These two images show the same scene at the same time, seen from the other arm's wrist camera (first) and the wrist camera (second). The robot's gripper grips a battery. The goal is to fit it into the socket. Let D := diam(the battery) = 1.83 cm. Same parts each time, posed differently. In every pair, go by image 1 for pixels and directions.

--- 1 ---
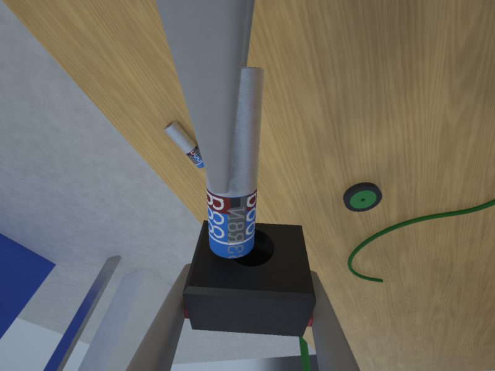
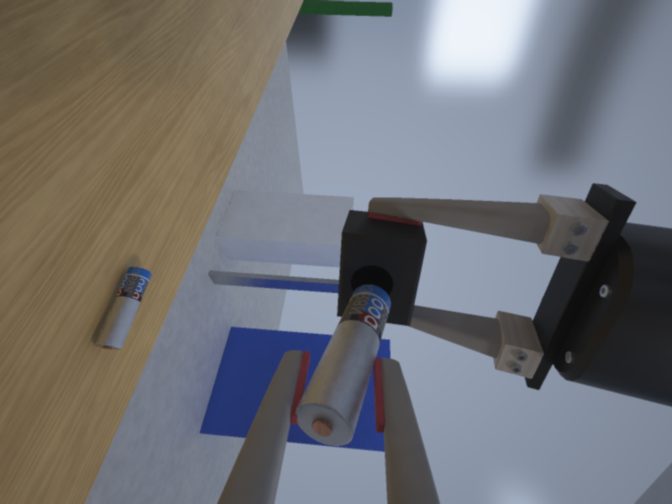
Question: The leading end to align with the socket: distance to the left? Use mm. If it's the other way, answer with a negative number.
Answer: -8.0
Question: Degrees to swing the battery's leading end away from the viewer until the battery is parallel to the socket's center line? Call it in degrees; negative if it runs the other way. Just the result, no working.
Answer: 9
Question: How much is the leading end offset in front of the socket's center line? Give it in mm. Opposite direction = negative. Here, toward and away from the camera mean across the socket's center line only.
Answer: 0.2
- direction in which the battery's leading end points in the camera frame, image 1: [-0.03, 0.89, 0.45]

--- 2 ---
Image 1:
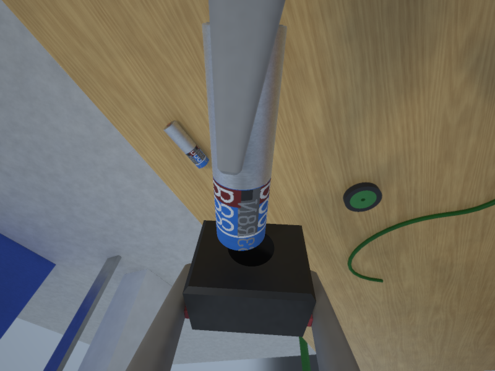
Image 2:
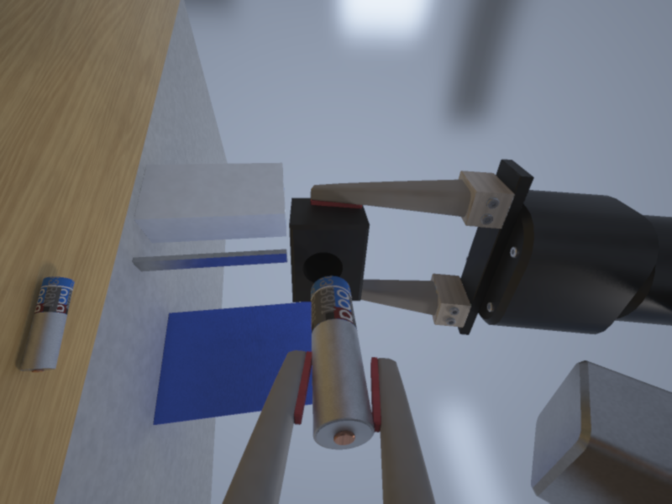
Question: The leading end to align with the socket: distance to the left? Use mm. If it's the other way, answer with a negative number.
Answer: -4.2
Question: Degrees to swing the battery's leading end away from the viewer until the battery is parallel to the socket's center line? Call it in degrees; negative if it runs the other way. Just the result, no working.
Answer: 0
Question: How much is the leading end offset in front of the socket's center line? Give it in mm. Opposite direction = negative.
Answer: 2.9
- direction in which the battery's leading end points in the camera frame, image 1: [-0.03, 0.81, 0.59]

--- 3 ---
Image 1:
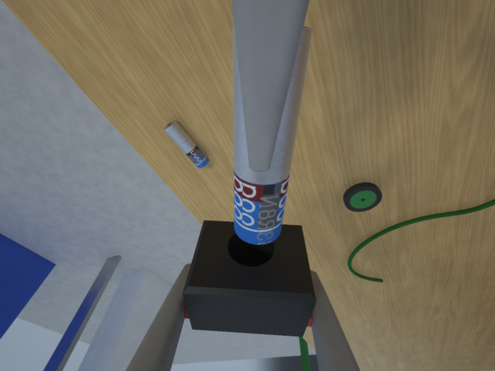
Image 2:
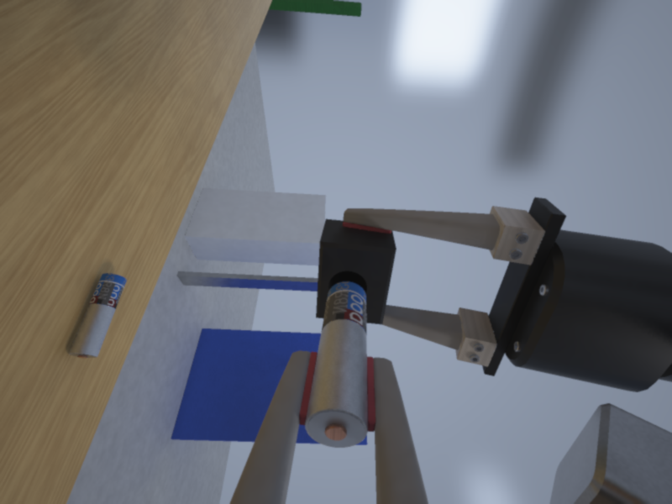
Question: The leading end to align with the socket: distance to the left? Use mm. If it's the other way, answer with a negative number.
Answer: 2.2
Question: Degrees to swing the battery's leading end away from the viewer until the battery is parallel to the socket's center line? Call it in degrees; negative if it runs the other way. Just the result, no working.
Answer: 0
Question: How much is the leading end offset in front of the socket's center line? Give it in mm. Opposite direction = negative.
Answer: -0.2
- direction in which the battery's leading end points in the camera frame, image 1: [-0.03, 0.81, 0.58]

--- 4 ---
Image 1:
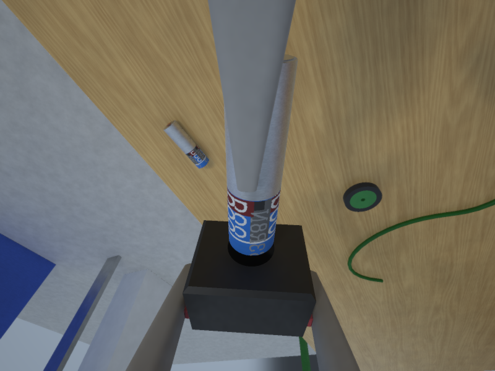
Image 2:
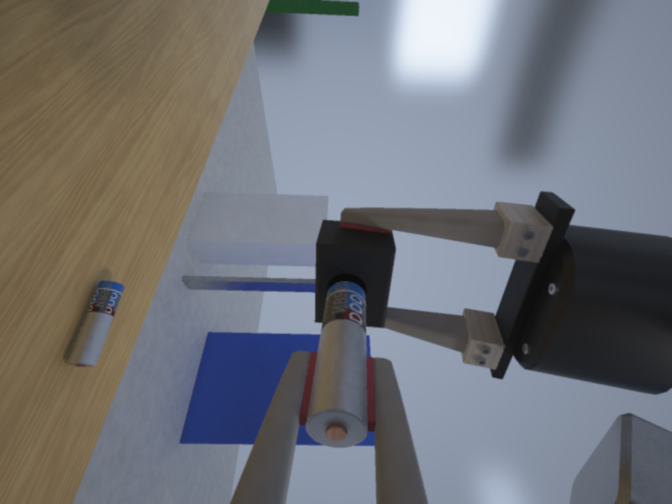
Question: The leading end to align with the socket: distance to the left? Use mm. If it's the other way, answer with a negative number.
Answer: 0.0
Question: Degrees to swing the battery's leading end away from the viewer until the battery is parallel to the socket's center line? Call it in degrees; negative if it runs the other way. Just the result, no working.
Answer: 0
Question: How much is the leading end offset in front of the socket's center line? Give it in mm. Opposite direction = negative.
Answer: 0.0
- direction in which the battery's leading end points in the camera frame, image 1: [-0.02, 0.81, 0.59]

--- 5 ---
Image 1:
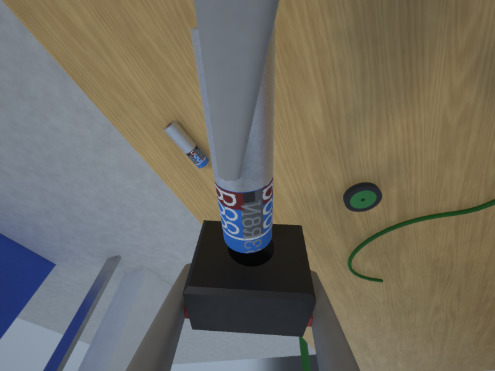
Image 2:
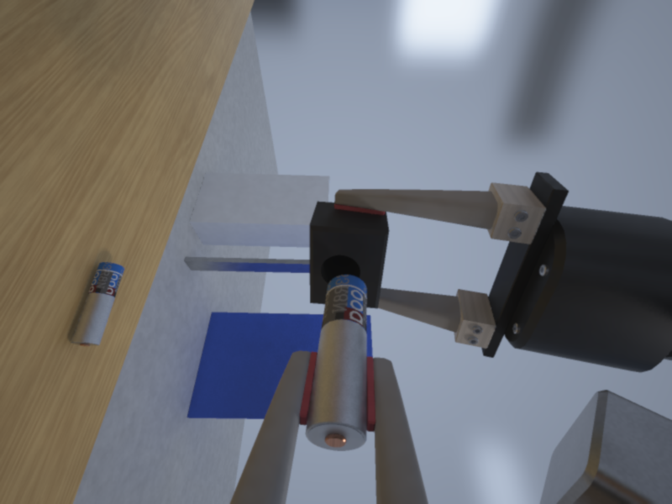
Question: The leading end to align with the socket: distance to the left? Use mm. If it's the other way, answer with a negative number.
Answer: -1.4
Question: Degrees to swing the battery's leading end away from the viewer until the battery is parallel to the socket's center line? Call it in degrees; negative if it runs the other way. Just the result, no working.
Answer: 0
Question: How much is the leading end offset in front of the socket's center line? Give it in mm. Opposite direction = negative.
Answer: 3.9
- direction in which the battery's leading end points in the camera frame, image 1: [0.05, 0.81, 0.58]

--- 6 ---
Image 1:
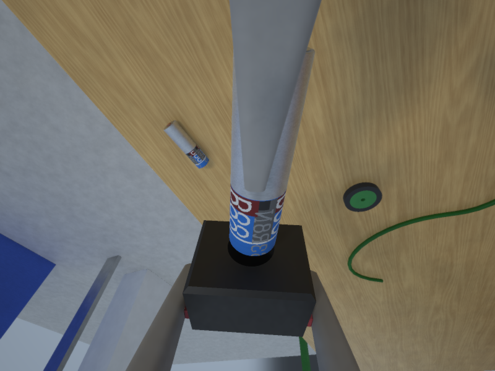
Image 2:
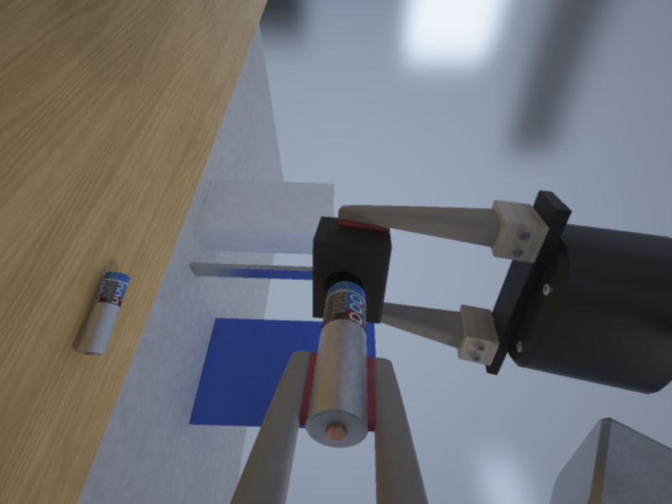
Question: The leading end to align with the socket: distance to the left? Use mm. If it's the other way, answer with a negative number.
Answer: 0.4
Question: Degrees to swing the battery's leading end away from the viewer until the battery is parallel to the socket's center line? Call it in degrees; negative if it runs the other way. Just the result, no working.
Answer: -1
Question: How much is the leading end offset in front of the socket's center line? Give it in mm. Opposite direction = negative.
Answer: 1.9
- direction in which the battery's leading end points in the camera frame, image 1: [-0.06, 0.80, 0.60]
